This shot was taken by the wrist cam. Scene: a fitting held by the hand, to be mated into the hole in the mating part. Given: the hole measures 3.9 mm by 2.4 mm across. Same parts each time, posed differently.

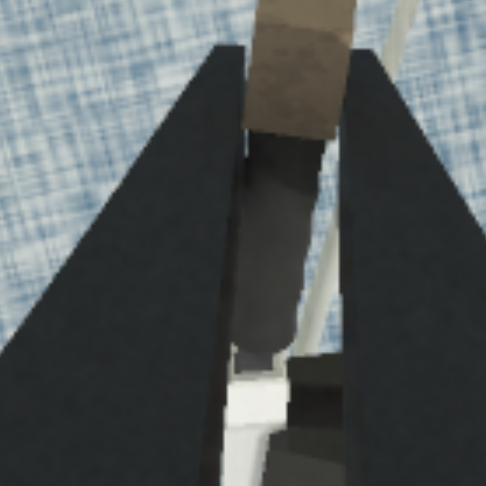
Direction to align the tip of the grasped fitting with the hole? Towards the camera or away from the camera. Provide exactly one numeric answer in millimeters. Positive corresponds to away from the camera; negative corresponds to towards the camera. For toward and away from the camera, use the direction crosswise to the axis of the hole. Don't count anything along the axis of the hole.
+1
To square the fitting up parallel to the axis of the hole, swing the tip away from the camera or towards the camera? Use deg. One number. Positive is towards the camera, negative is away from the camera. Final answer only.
-2
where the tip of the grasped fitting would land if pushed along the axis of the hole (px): [253, 370]

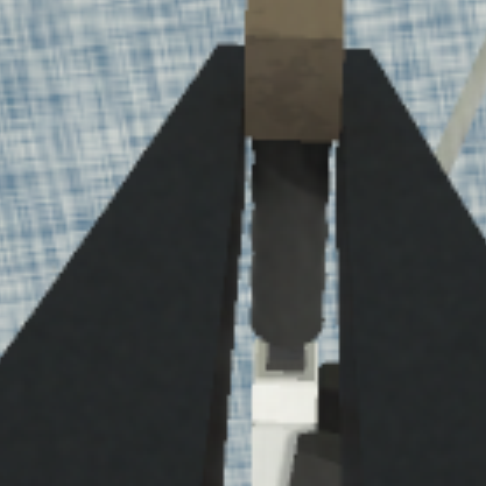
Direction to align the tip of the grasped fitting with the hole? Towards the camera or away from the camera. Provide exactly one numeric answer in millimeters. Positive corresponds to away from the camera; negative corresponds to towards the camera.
0
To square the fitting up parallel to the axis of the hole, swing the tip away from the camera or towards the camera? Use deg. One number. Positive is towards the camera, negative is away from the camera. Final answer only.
0
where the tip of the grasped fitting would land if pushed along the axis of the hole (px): [285, 360]

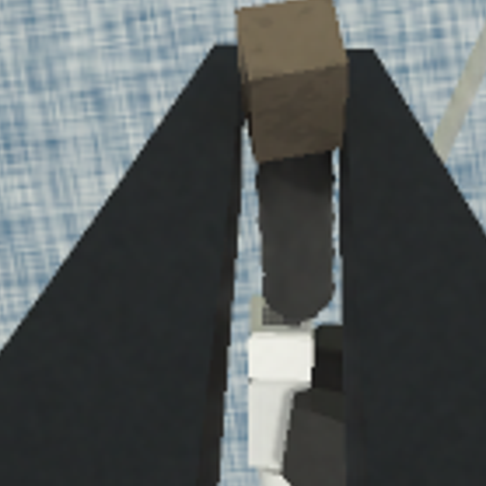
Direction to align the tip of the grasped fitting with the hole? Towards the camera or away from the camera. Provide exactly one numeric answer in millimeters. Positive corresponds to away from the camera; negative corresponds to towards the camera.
0
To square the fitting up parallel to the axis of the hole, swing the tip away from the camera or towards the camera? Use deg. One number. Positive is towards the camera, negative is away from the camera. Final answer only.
+11
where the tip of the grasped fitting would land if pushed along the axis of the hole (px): [299, 317]

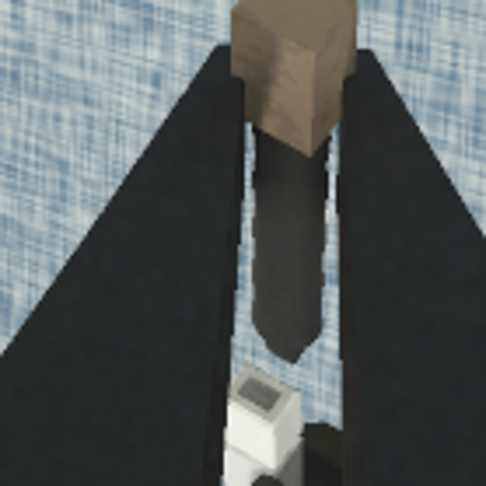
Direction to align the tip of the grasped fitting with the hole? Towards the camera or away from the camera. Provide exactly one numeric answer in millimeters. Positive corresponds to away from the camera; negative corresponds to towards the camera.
-3
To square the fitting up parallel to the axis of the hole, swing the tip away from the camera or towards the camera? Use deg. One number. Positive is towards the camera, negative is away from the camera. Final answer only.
+2
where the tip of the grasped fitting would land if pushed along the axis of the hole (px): [286, 361]

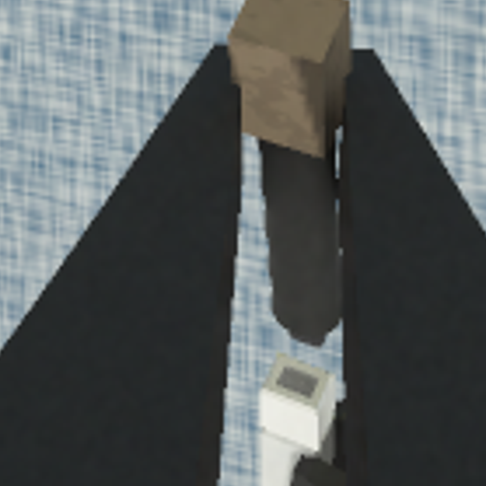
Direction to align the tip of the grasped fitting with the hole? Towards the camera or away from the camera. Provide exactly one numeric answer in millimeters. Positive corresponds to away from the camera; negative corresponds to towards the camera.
0
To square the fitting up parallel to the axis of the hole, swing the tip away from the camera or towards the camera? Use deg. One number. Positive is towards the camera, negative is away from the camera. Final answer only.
+2
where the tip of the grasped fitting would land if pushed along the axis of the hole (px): [309, 380]

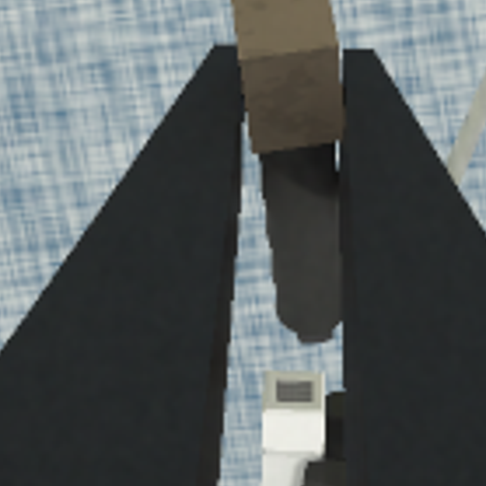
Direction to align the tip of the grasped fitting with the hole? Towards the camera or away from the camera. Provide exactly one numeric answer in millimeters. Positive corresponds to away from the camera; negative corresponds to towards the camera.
-1
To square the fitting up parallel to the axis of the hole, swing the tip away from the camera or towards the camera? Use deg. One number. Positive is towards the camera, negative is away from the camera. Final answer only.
+4
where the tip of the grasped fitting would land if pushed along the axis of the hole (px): [313, 384]

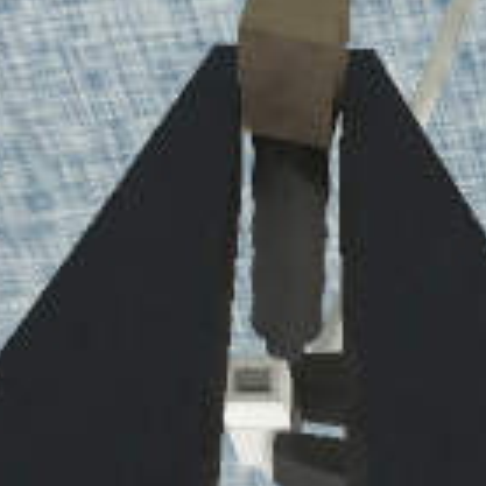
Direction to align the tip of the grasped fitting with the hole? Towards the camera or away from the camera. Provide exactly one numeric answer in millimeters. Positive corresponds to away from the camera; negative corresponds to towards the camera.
-1
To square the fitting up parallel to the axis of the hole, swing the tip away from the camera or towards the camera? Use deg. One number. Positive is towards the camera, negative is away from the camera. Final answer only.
-13
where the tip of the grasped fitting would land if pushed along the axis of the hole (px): [287, 358]

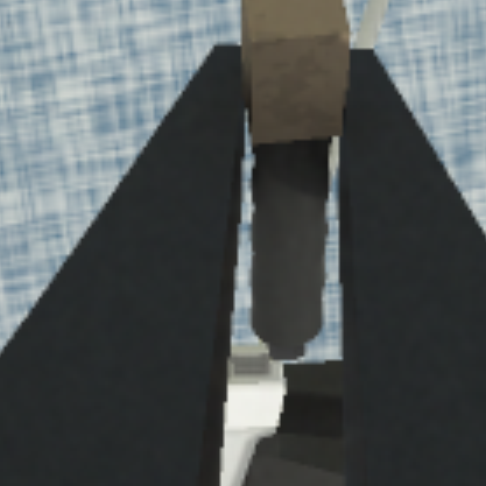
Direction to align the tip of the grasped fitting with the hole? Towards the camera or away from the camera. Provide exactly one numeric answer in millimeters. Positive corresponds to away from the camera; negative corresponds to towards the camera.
-1
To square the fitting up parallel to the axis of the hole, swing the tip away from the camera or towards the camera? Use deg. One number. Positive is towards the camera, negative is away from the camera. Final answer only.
+2
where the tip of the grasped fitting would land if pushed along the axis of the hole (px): [284, 363]
